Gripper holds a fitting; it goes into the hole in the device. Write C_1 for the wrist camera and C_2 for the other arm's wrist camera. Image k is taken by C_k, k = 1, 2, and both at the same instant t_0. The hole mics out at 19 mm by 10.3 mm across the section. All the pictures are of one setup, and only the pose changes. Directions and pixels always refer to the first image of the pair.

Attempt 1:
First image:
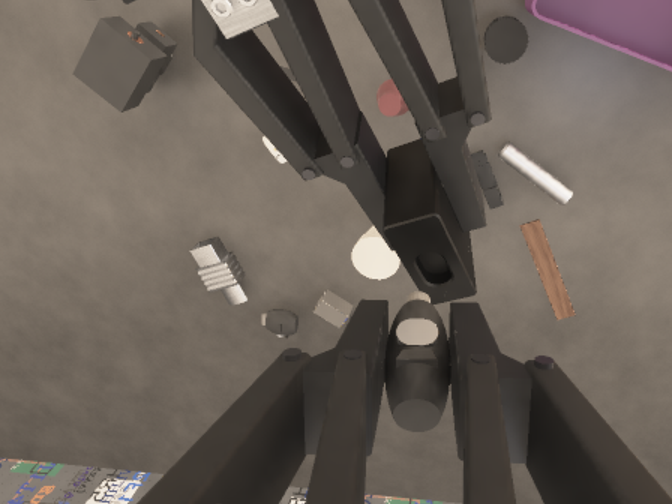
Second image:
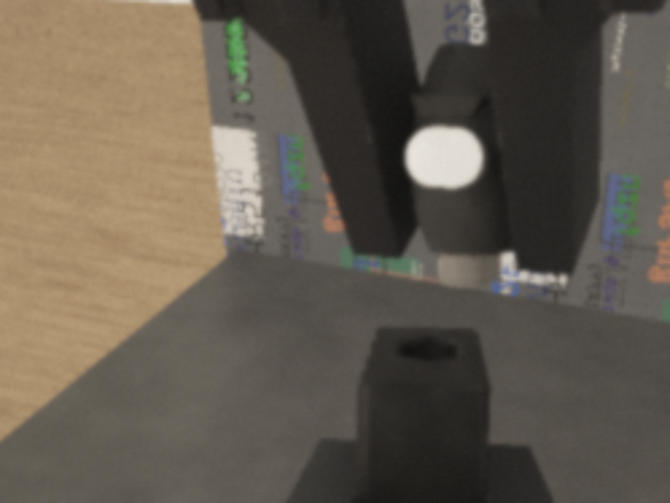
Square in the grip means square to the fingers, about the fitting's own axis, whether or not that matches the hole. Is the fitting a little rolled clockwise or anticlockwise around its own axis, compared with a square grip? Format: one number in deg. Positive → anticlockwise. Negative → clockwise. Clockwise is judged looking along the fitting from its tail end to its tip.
1
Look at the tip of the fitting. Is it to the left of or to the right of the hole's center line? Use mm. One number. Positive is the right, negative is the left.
-6
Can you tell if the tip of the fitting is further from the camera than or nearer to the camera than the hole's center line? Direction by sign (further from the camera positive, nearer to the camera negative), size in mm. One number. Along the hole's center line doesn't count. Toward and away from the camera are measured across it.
5
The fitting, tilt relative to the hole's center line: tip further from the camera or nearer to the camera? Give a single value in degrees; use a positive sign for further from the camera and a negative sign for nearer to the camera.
0
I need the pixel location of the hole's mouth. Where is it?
(434, 270)
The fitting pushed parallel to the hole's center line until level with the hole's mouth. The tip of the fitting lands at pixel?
(418, 279)

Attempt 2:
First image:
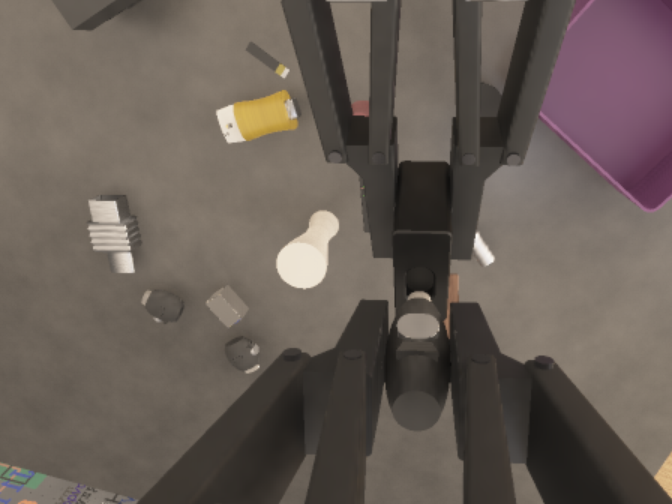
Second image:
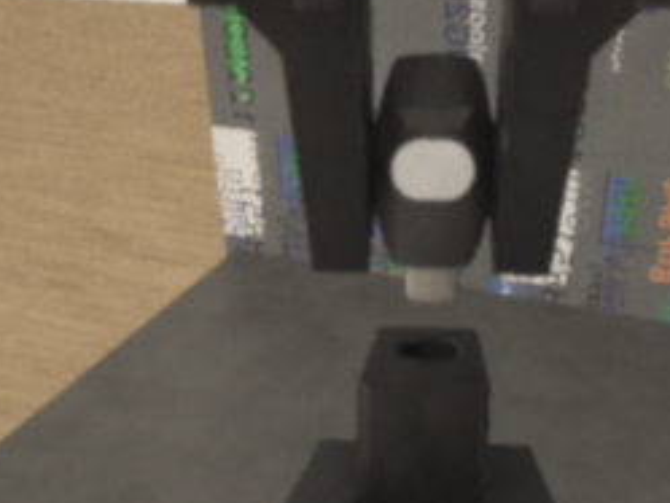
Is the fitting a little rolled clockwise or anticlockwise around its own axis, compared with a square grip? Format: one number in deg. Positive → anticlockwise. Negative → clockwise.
0
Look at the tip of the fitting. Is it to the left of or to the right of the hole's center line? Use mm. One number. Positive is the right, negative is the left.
0
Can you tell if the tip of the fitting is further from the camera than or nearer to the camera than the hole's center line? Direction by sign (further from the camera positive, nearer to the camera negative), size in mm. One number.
0
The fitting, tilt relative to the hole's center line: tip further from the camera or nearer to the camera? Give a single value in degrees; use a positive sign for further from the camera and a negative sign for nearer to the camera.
0
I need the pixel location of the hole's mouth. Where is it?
(419, 286)
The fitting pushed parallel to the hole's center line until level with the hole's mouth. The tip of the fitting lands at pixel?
(419, 286)

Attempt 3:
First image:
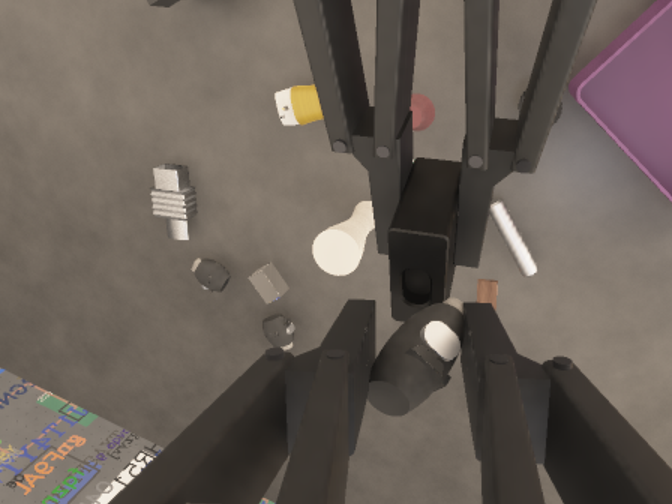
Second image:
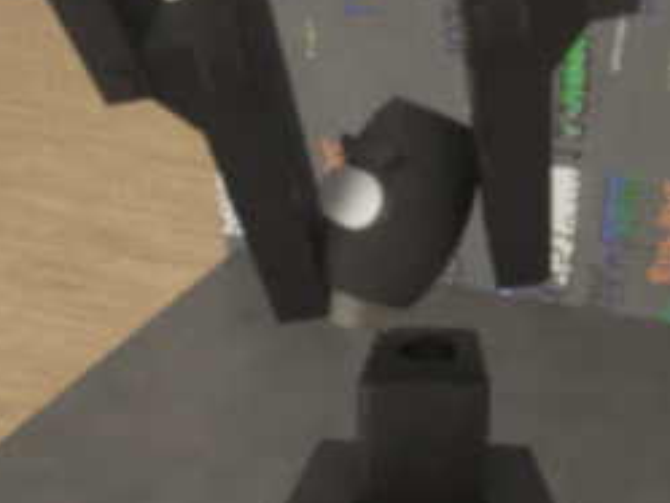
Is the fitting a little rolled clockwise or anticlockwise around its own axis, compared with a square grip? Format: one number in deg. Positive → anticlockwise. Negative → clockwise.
-29
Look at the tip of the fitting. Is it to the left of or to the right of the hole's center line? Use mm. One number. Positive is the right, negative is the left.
14
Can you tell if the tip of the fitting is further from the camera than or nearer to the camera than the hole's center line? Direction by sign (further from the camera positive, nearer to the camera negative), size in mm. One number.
3
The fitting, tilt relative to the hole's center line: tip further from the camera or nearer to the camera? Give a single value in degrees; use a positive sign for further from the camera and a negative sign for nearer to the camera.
-3
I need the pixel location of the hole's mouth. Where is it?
(415, 288)
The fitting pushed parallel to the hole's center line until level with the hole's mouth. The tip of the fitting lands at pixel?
(452, 303)
